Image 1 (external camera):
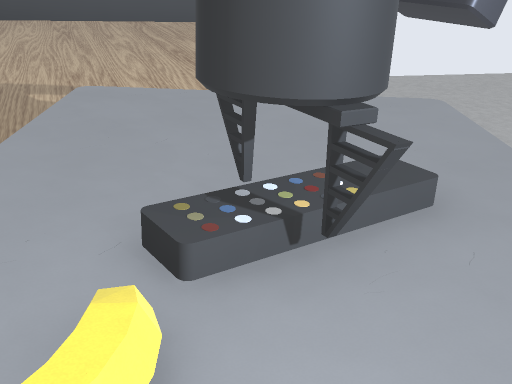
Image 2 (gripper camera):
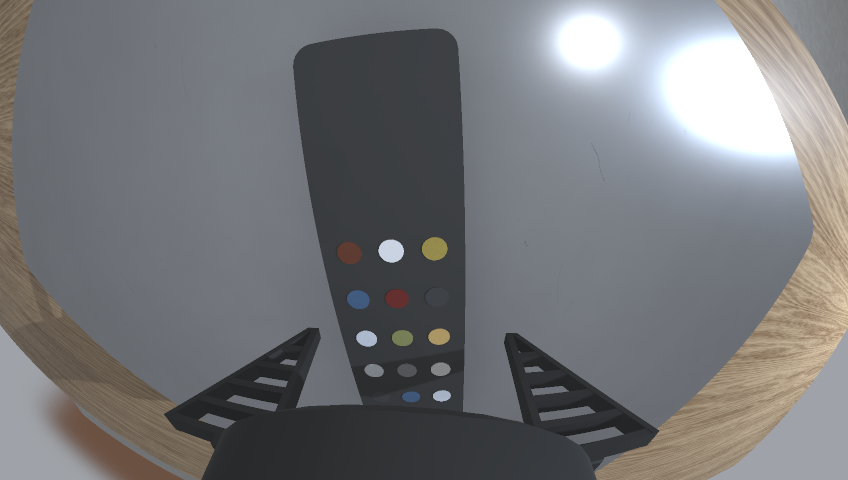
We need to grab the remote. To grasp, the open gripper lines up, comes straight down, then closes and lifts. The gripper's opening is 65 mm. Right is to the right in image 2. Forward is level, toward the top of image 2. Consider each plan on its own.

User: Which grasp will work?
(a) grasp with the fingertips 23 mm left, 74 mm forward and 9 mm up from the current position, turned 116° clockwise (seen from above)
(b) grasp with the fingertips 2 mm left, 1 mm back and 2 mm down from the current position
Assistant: (b)
